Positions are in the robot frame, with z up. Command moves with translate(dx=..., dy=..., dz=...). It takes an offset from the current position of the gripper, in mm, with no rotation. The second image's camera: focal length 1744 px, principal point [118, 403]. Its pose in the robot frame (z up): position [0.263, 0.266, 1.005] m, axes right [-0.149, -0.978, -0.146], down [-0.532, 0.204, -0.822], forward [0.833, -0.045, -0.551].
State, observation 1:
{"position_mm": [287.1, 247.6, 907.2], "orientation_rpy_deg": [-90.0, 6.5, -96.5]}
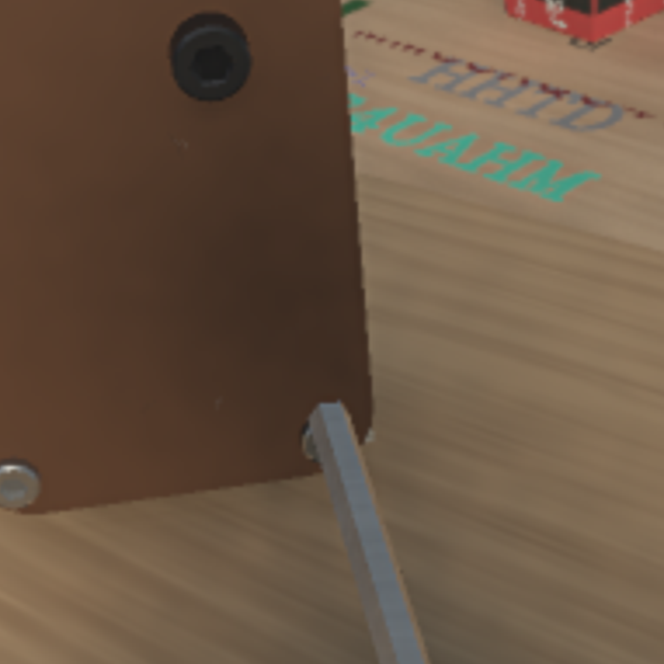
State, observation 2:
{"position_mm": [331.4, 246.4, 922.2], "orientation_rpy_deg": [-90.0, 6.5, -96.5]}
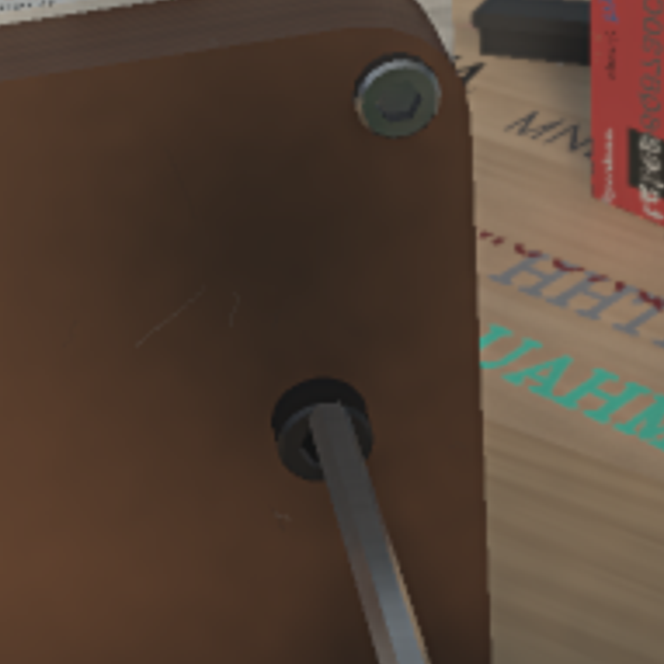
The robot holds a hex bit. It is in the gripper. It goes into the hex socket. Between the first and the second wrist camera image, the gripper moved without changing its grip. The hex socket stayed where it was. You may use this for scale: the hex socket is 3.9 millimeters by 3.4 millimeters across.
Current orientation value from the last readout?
[-90.0, 6.5, -96.5]

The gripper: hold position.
translate(dx=0.0, dy=0.0, dz=0.0)
